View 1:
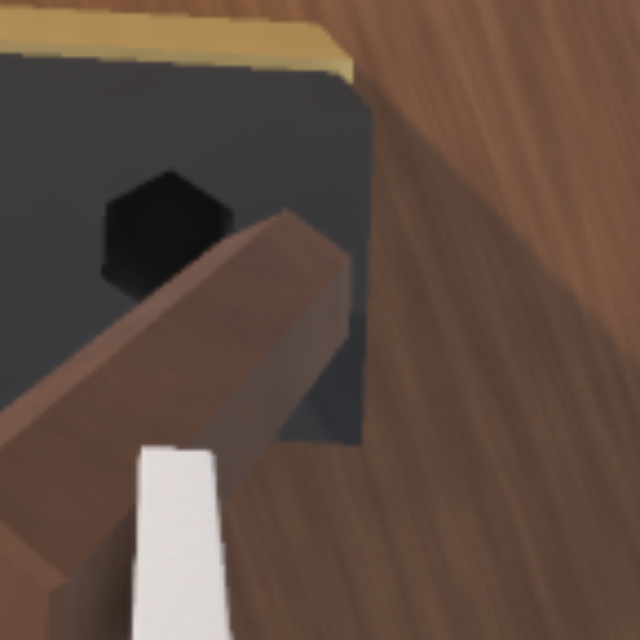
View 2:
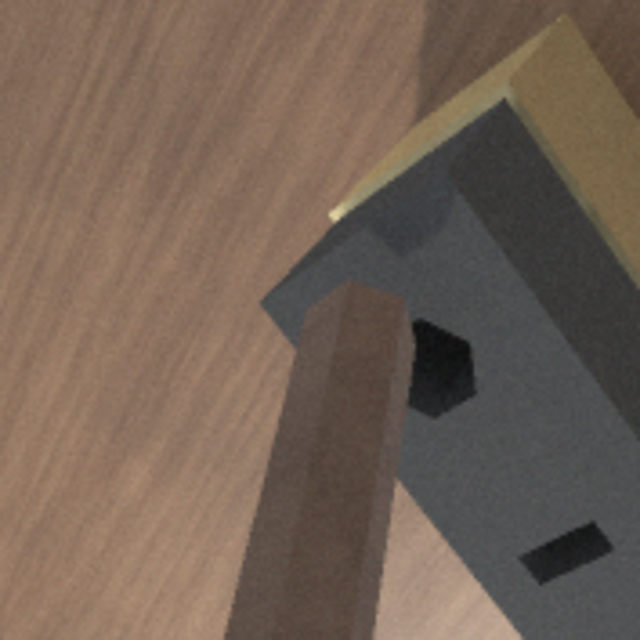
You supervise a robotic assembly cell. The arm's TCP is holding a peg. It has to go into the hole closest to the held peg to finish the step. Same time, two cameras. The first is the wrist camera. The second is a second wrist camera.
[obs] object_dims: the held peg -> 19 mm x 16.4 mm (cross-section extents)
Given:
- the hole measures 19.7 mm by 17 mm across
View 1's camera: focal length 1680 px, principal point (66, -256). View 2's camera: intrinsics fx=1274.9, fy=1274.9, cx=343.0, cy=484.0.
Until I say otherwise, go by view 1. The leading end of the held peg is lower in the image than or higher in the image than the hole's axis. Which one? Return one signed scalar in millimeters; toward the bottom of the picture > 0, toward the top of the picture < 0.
2
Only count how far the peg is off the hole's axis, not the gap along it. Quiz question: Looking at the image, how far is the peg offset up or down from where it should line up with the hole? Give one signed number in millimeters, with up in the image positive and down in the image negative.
-2 mm
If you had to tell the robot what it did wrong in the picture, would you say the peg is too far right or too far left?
I'd say it's too far right.
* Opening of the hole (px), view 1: (167, 244)
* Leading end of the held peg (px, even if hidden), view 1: (286, 284)
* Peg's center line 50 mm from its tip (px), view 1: (176, 397)
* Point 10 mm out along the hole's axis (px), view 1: (167, 261)
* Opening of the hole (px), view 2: (426, 369)
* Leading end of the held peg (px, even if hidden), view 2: (362, 323)
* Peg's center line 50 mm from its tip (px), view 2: (319, 540)
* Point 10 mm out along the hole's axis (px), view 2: (411, 394)
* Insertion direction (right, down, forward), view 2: [0.31, -0.50, 0.81]
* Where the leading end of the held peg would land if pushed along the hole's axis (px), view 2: (381, 297)
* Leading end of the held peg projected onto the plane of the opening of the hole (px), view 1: (280, 263)
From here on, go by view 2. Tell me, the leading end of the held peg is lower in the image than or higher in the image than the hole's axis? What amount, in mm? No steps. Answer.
Higher, 13 mm
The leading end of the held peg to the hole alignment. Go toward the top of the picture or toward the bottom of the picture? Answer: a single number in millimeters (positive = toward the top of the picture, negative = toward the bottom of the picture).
-13
